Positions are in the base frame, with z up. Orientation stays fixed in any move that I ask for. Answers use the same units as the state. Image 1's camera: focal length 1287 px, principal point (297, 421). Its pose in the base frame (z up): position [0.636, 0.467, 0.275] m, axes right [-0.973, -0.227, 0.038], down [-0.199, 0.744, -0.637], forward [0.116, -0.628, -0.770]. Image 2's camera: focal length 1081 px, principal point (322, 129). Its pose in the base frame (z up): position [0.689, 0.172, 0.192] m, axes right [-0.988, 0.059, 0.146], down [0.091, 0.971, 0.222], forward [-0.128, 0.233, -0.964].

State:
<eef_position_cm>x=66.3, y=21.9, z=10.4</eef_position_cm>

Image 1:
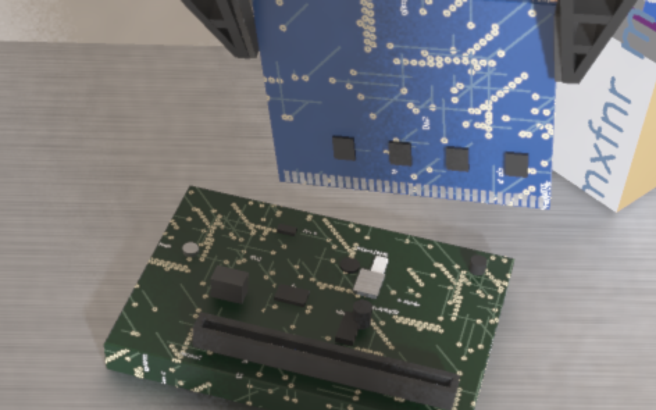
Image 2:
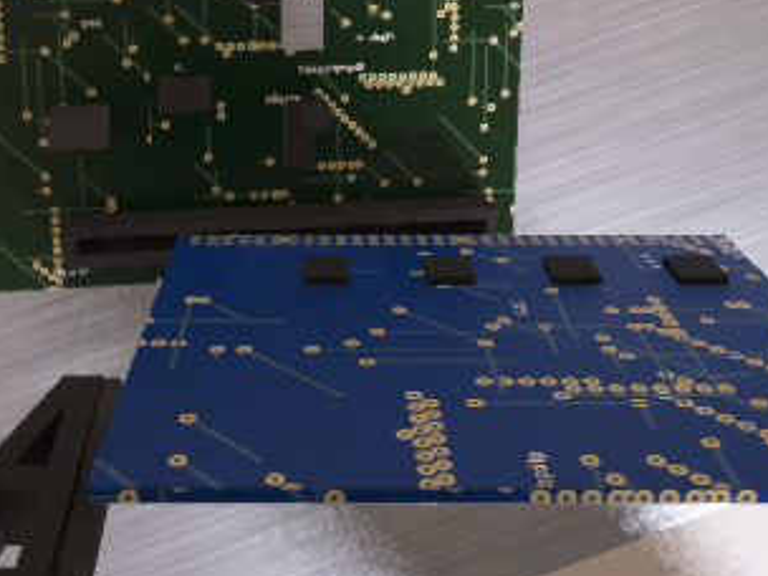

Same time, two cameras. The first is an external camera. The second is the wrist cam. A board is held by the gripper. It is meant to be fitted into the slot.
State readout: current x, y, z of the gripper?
x=66.3, y=21.9, z=10.4
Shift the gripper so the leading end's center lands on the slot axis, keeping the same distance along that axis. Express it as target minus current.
x=1.6, y=1.4, z=0.0
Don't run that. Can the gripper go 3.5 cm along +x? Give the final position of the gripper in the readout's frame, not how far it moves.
x=69.8, y=21.9, z=10.4
